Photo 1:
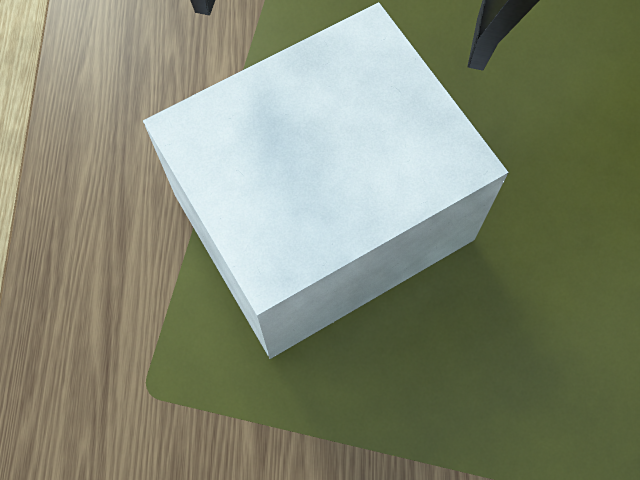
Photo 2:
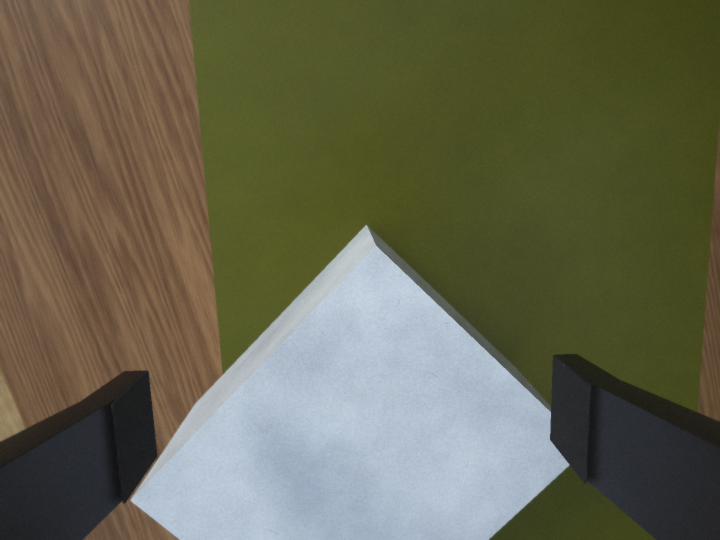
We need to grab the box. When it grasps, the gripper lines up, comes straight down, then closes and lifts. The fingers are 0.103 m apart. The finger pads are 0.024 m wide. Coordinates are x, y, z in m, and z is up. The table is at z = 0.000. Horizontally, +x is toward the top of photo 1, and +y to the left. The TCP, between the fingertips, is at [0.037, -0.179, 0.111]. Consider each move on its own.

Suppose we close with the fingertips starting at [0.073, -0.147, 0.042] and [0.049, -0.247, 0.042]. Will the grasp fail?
Yes.

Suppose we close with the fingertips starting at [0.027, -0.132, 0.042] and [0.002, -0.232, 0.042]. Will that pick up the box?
No.

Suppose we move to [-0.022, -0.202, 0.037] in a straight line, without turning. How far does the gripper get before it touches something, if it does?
About 0.046 m

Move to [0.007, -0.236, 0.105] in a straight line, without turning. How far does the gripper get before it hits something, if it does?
All the way

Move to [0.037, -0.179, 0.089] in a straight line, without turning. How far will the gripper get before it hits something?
All the way

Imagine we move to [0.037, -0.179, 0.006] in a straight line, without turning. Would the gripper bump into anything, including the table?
Yes

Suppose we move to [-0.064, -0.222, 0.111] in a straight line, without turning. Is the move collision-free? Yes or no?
Yes
